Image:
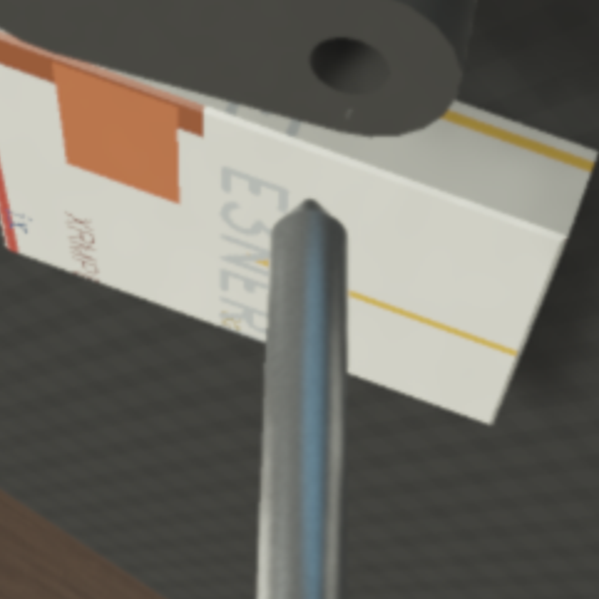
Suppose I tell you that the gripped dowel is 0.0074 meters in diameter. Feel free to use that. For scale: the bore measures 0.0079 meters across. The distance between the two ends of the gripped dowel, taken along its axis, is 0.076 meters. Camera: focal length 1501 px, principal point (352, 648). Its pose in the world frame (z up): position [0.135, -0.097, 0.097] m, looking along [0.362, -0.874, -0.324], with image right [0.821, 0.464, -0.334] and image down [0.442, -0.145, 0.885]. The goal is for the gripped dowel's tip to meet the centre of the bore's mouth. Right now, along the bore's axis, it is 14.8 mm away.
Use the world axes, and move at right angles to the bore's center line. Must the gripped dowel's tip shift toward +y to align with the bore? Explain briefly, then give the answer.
Move to the right ≈ 0.7 mm, along [0.93, 0.34, -0.15]
Move further from the camera ≈ -2.0 mm, along [0.34, -0.94, 0.00]
y: 0.7 × 0.34 + -2.0 × -0.94 = 2.1 mm
Final answer: Yes

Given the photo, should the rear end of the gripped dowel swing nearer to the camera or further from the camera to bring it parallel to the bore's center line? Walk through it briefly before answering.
If it were straight, the gripped dowel would be seen about 56° from end-on
It's seen about 45° from end-on
Its rear end leans 56 - 45 = 11° nearer to the camera, so its tip points further from the camera
Final answer: Further

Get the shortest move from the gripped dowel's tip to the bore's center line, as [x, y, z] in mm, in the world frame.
[0.0, 2.1, -0.1]

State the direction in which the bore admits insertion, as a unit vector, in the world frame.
[-0.15, -0.05, -0.99]

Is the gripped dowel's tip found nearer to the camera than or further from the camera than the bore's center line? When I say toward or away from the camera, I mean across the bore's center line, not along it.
Further

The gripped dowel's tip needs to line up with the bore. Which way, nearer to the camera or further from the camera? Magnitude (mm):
Nearer, 2.0 mm

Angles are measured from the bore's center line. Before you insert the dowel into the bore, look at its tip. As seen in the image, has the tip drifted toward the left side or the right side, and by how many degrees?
The left side, 9 degrees

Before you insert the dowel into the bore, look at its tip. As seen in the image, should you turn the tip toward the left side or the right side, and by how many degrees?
The right side, 9 degrees

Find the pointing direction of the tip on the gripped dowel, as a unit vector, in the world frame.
[-0.21, -0.29, -0.93]

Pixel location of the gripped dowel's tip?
(309, 204)

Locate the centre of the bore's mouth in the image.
(349, 66)

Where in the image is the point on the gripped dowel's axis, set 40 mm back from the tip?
(303, 562)

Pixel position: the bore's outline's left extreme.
(309, 56)

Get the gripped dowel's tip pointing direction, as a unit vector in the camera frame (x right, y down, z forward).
[0.00, -0.88, 0.48]

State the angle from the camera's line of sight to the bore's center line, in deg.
51°

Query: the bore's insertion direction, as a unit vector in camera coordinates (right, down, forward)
[0.19, -0.93, 0.31]

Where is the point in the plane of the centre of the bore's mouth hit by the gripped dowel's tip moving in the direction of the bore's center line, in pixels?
(339, 78)

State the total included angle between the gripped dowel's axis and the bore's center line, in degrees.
15°
